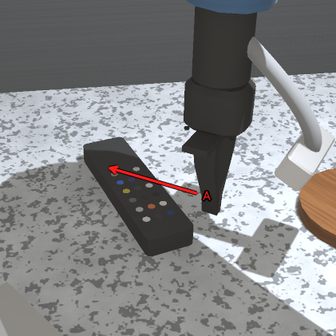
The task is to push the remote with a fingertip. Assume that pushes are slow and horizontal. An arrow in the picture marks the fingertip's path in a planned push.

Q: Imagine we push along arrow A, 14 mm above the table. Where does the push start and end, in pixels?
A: From (196, 193) to (110, 168)

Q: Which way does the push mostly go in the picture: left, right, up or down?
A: left

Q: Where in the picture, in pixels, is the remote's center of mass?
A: (133, 189)

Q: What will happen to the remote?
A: It slides, and turns counterclockwise by about 20° (seen from above).
